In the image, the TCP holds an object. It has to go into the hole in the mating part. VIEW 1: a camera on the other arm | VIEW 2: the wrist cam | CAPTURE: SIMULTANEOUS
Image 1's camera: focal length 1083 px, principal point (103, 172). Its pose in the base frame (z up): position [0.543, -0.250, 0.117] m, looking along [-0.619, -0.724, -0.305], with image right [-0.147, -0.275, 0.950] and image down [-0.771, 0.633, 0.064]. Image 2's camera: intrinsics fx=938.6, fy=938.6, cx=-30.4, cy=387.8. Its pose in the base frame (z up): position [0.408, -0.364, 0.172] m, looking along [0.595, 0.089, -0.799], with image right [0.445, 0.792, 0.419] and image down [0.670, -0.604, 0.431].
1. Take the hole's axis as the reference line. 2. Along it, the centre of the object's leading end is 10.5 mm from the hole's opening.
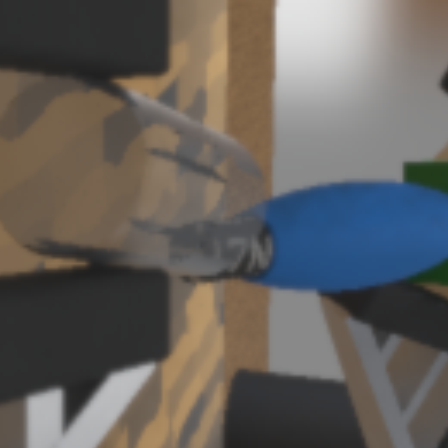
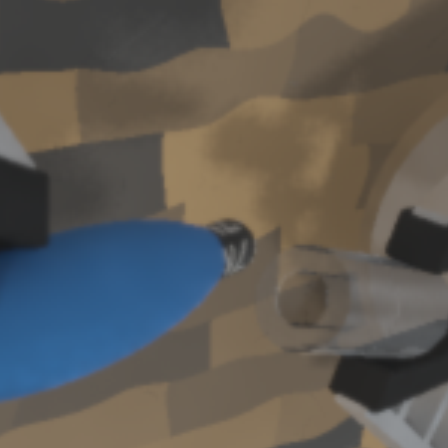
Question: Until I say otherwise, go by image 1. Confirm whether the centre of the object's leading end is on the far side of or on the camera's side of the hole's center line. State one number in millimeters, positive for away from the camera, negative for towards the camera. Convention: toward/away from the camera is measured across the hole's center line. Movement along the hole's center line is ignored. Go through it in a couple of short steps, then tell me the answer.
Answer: Image 1: leading end at (191, 253), hole at (196, 202)
Image 2: leading end at (230, 245), hole at (300, 298)
Let g be the gap along the axis, d the offset away from image 1's camera, and s the offset downward in image 1
s ≈ 4.6 mm
In image 1 it looks 1.0 mm out along the axis: 0.38 g - 0.92 d + 0.06 s = 1.0
In image 2 it looks 8.2 mm out along the axis: 0.55 g + 0.83 d - 0.11 s = 8.2
Solving: g = 10.5 mm, d = 3.5 mm
Answer: 3.5
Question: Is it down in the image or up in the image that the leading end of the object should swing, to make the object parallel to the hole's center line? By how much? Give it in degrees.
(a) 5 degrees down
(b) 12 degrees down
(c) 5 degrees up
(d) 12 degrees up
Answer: d
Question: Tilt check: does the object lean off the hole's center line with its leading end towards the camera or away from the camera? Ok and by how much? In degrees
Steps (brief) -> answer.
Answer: Leading end at (191, 253)
50 mm back along its center line: (435, 224)
If it were straight, that would be at (326, 278)
The difference has a component of 98.8 px towards the camera
At about 7.6 px/mm, that's 98.8 / 7.6 = 13.0 mm
Its rear end leans asin(13.0 / 50) = 15° that way, so its leading end points away from the camera
Answer: 15 degrees away
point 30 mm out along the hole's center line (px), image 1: (295, 232)
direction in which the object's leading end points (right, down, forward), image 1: [-0.69, 0.02, -0.72]
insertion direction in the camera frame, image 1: [-0.44, -0.13, -0.89]
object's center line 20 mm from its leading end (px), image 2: (140, 278)
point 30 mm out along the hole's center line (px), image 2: (122, 279)
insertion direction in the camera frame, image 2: [0.79, 0.00, 0.61]
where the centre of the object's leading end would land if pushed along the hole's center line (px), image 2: (285, 254)
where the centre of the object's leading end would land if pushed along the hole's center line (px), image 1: (147, 245)
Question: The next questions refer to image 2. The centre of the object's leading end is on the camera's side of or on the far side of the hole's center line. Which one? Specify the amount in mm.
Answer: 3.1 mm to the far side
